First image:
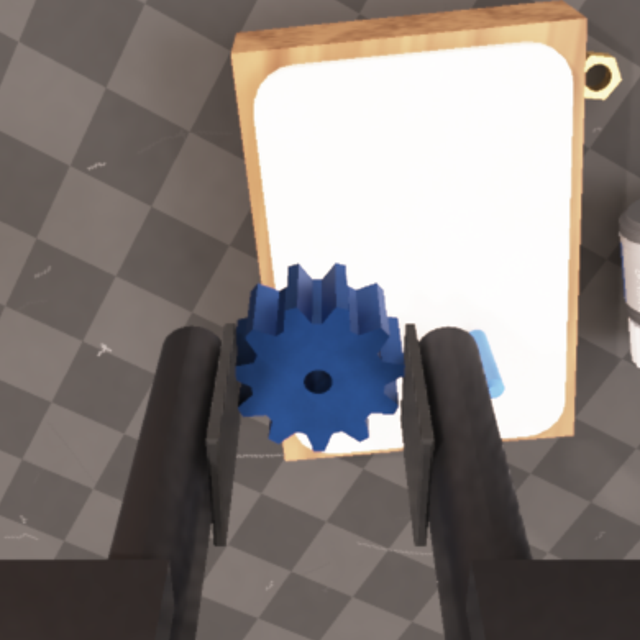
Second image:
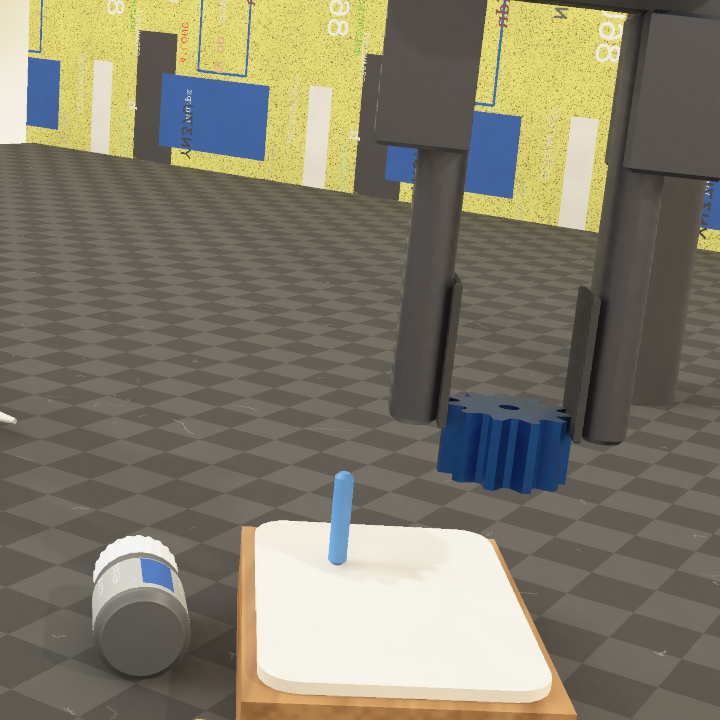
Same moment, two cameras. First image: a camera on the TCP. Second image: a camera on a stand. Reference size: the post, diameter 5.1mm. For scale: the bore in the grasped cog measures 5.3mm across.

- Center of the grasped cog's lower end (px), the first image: (318,333)
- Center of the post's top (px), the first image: (494,391)
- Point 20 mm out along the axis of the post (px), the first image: (512,443)
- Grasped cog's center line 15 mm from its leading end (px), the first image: (318,374)
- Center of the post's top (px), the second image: (344,472)
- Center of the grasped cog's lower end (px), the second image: (500,474)
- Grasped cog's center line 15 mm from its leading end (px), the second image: (507,416)
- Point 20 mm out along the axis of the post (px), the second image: (351,400)
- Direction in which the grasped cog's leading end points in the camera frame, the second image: [-0.11, 0.98, 0.18]
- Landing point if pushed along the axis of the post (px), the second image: (495,511)
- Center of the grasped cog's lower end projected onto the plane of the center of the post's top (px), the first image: (317,311)
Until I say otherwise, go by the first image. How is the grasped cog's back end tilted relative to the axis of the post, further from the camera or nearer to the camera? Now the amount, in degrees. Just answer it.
Further, 3°
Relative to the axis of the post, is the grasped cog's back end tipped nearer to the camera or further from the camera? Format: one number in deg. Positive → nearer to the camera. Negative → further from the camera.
-3
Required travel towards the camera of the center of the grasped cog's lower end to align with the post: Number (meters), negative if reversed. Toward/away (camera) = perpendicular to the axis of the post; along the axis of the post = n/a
-0.028
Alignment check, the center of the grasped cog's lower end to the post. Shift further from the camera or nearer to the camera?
Further
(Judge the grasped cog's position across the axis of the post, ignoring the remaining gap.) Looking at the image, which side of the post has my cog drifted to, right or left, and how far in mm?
Left, 33 mm
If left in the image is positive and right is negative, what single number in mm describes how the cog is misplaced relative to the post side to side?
+33 mm
